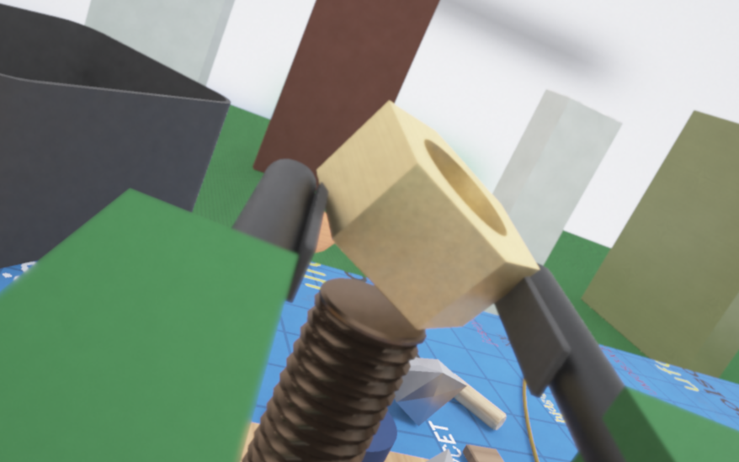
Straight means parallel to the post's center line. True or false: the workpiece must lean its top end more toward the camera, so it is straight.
False
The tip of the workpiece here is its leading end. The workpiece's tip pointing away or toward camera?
away
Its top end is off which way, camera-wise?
Toward the camera.
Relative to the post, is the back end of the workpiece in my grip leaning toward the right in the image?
Yes
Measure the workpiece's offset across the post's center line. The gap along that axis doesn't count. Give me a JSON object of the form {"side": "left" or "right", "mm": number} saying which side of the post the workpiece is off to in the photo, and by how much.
{"side": "left", "mm": 2.1}
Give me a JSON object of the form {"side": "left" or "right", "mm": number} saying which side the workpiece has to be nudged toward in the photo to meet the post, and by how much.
{"side": "right", "mm": 2.1}
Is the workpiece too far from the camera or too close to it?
Too far from the camera, by 6.7 mm.
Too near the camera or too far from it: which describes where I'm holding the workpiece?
Too far from it.
